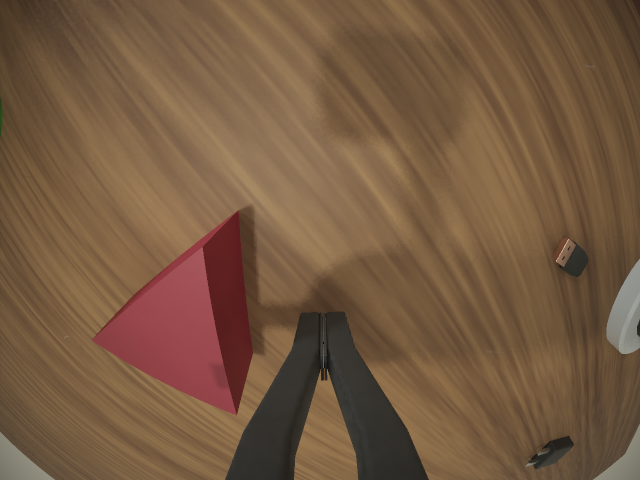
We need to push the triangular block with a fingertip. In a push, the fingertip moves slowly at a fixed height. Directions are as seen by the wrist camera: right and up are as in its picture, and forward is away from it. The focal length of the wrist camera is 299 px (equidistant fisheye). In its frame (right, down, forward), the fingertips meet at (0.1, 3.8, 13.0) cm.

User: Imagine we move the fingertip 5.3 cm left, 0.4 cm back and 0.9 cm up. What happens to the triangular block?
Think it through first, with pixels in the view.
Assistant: The push goes from (323, 324) to (205, 303).
In the view, it goes mostly left.
The center of mass is at (188, 316). Projected to the push's height, it's at (198, 300).
The push's line passes through the center of mass.
Pushing left, through the center of mass, slides it with almost no turn.
Answer: It slides along with almost no turn.
